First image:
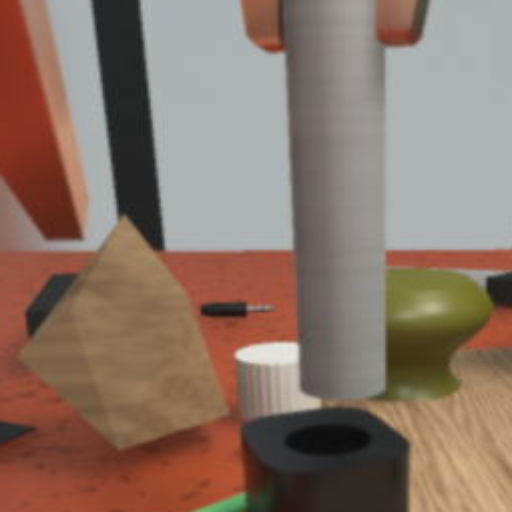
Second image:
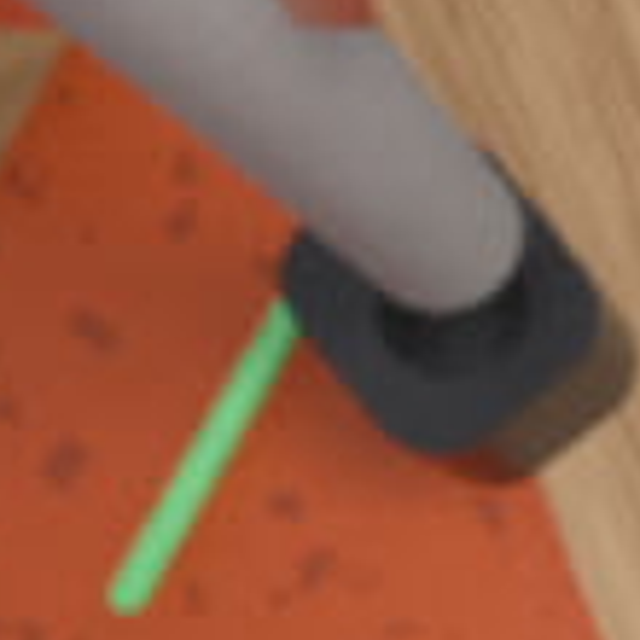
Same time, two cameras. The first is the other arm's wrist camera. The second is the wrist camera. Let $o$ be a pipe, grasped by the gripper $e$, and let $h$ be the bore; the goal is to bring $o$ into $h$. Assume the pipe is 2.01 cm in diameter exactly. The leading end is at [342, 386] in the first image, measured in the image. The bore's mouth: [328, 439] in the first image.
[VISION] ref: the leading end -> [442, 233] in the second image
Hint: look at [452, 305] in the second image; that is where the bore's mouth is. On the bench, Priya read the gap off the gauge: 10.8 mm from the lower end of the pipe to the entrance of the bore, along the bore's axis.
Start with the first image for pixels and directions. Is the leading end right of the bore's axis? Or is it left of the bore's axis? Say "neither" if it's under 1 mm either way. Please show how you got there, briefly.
Leading end at [342, 386], bore at [328, 439]
Gap along the axis ≈ 10.8 mm
Pushed straight in, it lands at [343, 430]
Its miss has a component of 15.8 px right
Scale that way ≈ 4.25 px/mm
Offset = 15.8 / 4.25 = 3.7 mm
Answer: right

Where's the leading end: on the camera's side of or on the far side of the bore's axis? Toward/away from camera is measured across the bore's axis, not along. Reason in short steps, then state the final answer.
The first image: leading end at [342, 386], bore at [328, 439]
The second image: leading end at [442, 233], bore at [452, 305]
Let g be the gap along the axis, d the offset away from the first image's camera, and s the offset to the right in the first image
s ≈ 3.7 mm
In the first image it looks 12.1 mm out along the axis: 0.93 g + 0.36 d = 12.1
In the second image it looks 7.0 mm out along the axis: 0.38 g + 0.81 d - 0.45 s = 7.0
Solving: g = 10.8 mm, d = 5.6 mm
Answer: far side
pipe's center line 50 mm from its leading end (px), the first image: [337, 158]
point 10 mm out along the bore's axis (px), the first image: [326, 398]
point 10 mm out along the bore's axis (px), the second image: [429, 285]
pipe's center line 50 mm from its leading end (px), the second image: [288, 79]
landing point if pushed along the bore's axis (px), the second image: [466, 258]

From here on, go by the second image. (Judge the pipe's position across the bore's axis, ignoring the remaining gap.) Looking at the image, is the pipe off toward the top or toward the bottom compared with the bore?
It's off toward the top of the image.

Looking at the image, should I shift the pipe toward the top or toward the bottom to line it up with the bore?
Shift it toward the bottom of the image.
